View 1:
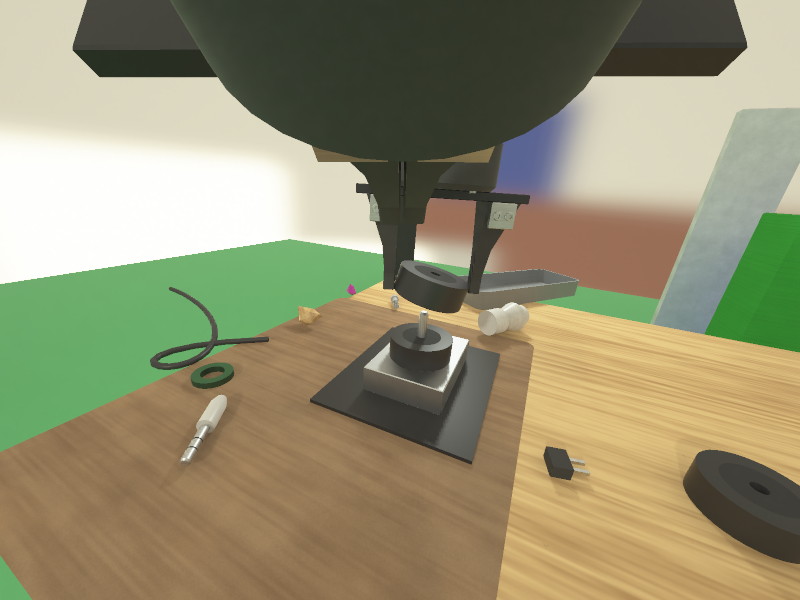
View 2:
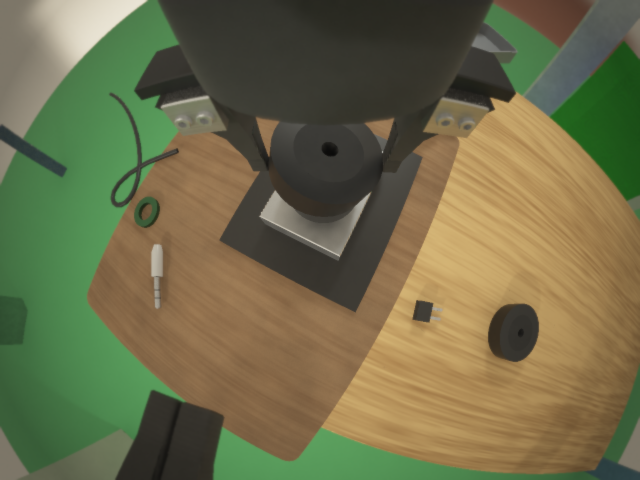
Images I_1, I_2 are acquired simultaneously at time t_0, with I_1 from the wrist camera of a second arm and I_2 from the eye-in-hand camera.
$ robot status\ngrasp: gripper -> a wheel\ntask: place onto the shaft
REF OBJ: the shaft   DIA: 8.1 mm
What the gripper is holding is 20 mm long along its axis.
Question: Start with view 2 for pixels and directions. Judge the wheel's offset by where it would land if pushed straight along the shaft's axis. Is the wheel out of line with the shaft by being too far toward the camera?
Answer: Yes

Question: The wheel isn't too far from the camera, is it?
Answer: No, it isn't.

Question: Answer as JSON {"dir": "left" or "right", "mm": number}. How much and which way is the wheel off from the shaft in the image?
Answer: {"dir": "left", "mm": 2.0}

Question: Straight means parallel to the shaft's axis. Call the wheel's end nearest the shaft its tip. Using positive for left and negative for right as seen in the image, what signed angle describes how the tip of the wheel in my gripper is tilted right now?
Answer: 14°
